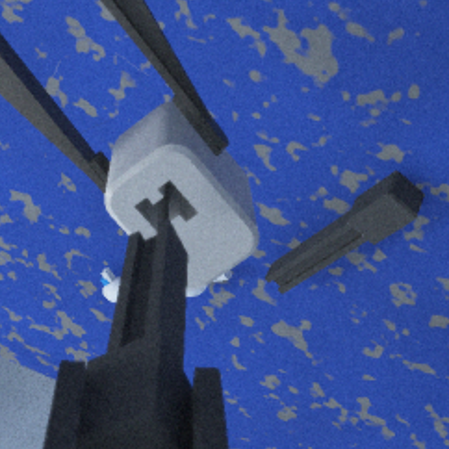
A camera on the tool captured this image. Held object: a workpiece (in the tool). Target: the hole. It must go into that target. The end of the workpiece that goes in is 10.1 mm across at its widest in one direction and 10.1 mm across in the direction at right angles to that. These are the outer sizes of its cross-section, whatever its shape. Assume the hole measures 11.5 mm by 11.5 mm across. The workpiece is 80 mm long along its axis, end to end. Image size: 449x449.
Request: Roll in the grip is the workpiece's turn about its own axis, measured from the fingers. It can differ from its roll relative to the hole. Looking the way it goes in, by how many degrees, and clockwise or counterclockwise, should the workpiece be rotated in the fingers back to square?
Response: It should be rotated 29° clockwise back to square.

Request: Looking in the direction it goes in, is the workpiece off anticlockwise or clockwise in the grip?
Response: anticlockwise

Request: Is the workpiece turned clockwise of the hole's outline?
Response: Yes.

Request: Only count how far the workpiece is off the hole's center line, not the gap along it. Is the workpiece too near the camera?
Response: Yes

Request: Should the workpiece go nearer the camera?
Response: No

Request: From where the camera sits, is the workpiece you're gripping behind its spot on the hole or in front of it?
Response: In front

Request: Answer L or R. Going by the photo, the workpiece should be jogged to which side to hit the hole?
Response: R

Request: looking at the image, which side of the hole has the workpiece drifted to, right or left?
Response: left

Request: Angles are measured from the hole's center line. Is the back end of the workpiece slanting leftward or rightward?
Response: It slants leftward.

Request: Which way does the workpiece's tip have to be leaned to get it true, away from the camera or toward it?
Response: Toward
